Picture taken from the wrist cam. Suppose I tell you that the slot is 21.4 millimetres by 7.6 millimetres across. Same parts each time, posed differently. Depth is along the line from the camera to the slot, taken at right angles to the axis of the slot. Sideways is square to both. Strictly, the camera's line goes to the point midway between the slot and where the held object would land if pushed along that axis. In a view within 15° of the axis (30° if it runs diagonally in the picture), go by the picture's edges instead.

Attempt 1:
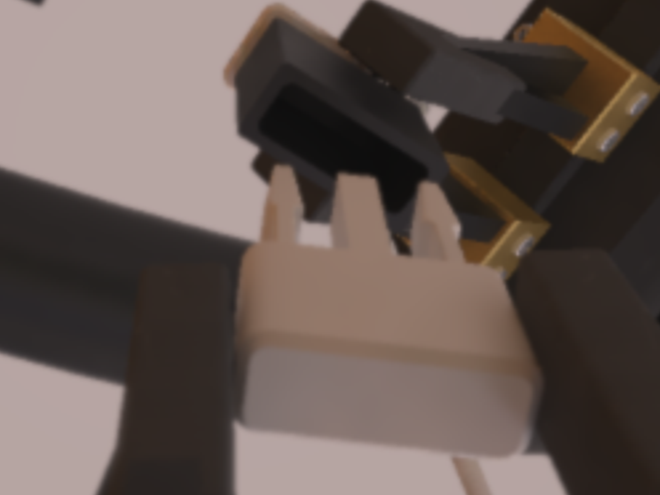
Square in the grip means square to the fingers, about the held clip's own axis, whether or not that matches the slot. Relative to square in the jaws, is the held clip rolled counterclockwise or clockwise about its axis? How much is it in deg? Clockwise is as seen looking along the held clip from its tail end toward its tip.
clockwise, 9°
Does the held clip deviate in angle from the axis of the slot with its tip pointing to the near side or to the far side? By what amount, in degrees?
0°
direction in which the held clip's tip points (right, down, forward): [0.05, -0.35, 0.93]

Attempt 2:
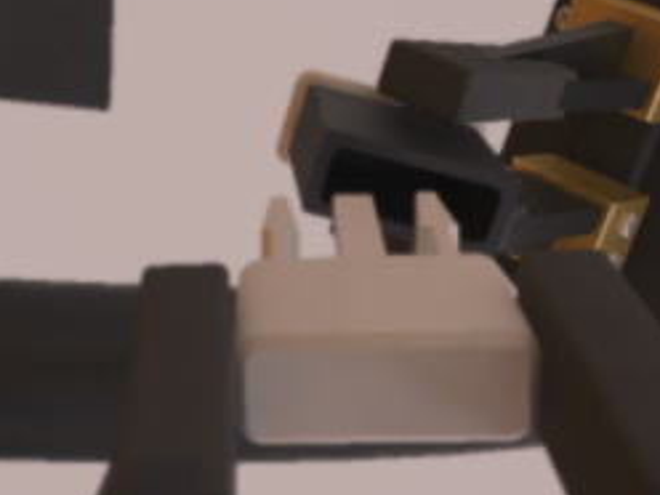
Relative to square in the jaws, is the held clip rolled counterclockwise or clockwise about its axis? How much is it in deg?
0°
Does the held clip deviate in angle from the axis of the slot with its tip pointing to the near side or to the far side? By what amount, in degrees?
far side, 2°
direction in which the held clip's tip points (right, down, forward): [0.06, -0.27, 0.96]

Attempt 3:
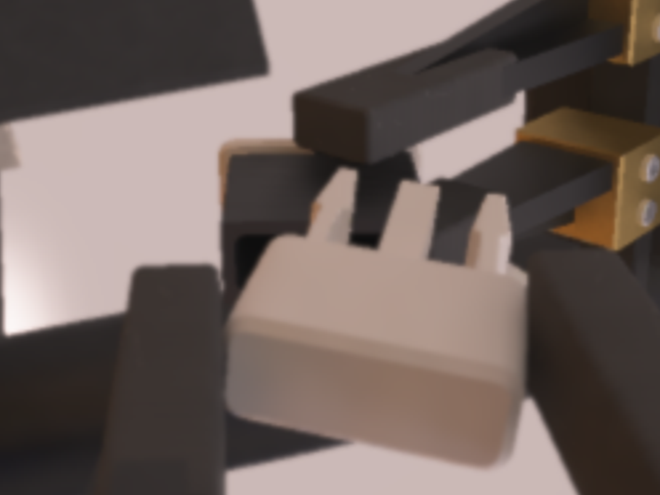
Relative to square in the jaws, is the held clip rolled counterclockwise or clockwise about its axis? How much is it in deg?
clockwise, 7°
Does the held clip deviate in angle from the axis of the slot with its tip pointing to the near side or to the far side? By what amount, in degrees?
far side, 2°
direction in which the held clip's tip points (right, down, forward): [0.28, -0.32, 0.90]

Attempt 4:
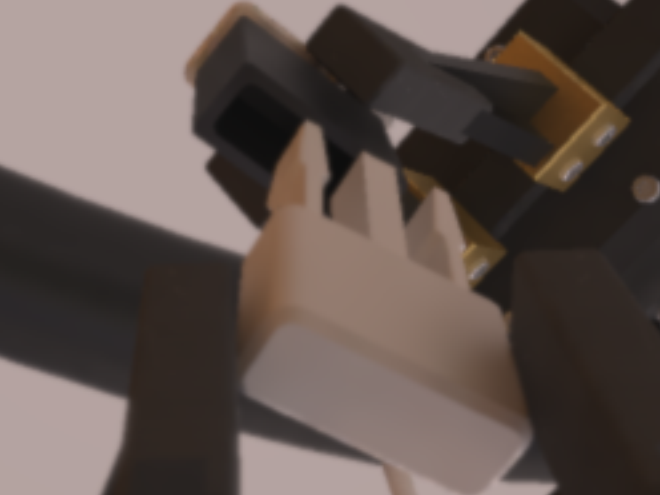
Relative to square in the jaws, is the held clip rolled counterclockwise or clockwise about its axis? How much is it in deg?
clockwise, 30°
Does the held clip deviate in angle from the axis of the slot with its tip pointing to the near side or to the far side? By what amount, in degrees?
near side, 5°
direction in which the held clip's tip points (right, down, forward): [0.08, -0.43, 0.90]

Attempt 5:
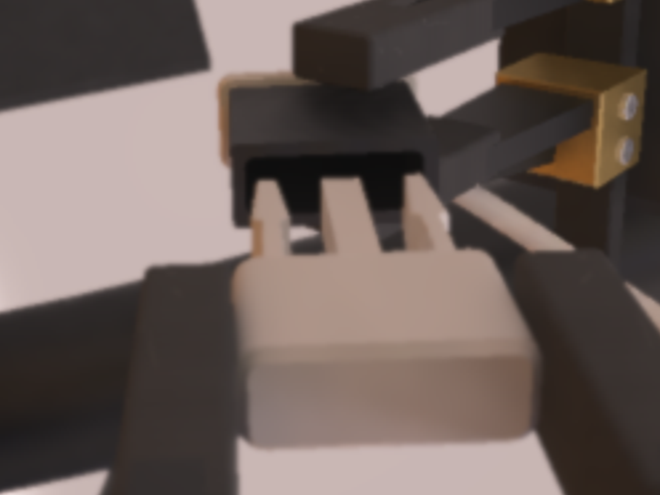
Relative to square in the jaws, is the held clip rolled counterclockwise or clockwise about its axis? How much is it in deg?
0°
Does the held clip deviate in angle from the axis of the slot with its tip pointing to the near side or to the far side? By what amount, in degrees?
0°
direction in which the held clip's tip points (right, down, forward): [0.02, -0.34, 0.94]

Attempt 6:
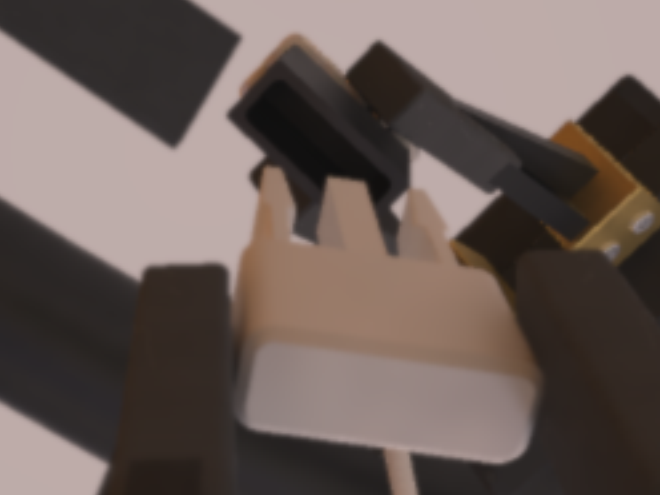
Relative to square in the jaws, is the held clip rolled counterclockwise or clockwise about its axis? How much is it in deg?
clockwise, 11°
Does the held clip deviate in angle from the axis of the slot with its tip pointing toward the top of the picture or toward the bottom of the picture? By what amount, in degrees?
up, 9°
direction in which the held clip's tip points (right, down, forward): [0.02, -0.34, 0.94]
